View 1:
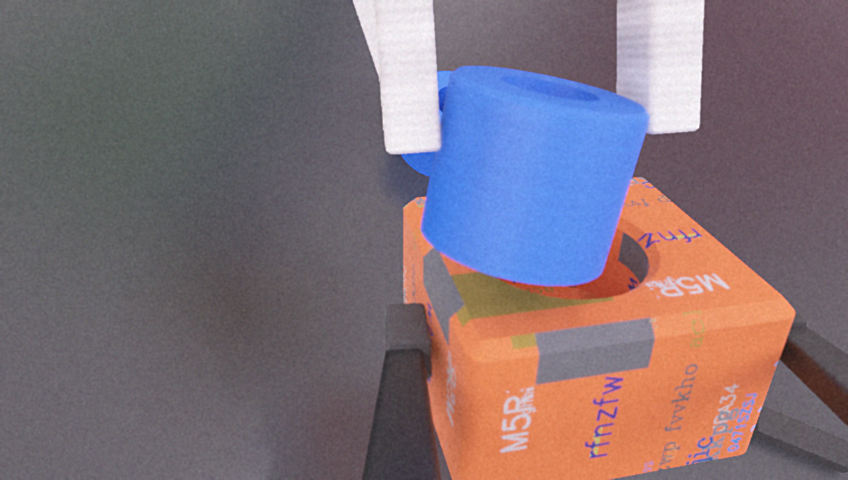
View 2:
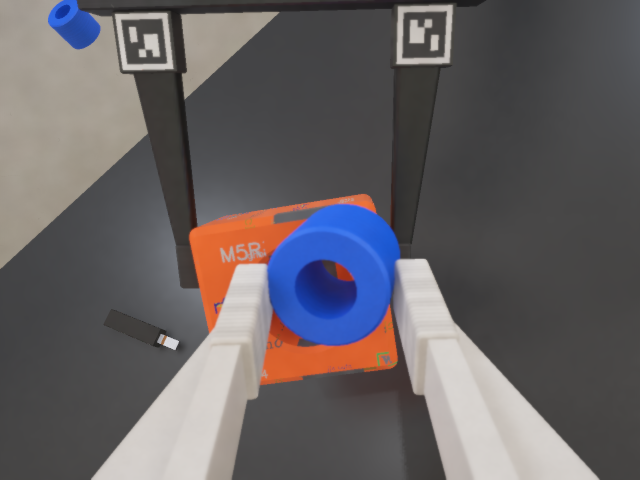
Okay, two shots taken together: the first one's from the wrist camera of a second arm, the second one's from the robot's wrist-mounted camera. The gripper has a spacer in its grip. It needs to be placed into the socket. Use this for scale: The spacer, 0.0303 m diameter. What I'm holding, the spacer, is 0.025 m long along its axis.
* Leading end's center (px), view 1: [511, 242]
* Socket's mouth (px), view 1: [562, 244]
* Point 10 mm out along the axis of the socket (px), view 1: [568, 198]
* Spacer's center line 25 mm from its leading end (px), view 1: [549, 90]
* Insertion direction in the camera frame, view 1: [-0.01, 0.86, 0.51]
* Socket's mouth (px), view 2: [303, 299]
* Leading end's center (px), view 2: [346, 256]
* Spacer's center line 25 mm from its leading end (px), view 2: [325, 289]
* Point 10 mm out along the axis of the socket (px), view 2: [299, 308]
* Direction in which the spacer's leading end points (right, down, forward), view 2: [0.24, -0.28, 0.93]
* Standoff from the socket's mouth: 10.4 mm
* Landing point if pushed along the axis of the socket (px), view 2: [347, 249]
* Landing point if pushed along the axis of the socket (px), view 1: [506, 294]
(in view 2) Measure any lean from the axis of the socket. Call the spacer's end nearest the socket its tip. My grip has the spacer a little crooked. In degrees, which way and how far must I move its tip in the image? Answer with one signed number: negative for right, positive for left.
10°
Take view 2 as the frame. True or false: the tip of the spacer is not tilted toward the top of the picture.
False
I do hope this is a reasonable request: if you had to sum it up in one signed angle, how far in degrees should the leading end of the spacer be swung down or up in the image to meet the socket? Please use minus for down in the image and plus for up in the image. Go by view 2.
-7°
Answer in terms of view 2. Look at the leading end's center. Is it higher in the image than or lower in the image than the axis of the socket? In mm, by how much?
Higher, 16.0 mm
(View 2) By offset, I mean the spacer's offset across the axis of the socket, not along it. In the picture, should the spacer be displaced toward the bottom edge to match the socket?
Yes
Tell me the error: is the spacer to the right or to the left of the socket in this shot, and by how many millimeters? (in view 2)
To the right, 13.5 millimeters
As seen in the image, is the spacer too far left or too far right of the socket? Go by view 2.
Too far right
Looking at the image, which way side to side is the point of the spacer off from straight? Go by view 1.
Left
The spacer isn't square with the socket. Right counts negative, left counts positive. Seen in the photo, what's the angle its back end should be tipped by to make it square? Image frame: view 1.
8°
